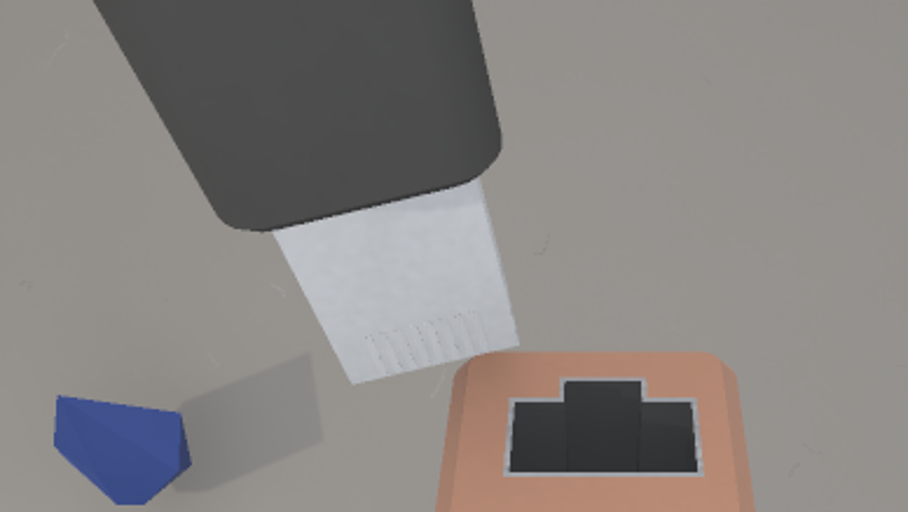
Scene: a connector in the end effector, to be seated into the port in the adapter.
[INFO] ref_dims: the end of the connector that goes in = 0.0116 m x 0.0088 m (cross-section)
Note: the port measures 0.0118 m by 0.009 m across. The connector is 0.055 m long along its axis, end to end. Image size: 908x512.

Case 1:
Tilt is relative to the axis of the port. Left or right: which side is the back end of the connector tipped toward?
Left
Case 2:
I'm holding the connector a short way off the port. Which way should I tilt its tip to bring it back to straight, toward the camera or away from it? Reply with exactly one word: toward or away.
toward
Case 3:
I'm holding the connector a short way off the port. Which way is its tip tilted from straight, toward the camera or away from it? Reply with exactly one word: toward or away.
away
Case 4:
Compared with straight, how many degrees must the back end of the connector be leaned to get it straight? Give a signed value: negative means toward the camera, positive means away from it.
+10°
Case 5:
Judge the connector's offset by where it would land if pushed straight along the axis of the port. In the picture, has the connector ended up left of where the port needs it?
Yes
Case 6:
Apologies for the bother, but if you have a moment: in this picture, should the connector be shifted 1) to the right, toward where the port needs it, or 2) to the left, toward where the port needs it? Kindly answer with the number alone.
1
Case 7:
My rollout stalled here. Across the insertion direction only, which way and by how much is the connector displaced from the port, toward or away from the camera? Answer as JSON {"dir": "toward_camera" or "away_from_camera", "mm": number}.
{"dir": "away_from_camera", "mm": 10.2}
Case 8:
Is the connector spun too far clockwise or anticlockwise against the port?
anticlockwise
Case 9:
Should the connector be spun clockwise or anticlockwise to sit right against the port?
clockwise
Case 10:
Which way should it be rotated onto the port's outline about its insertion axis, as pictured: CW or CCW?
CW
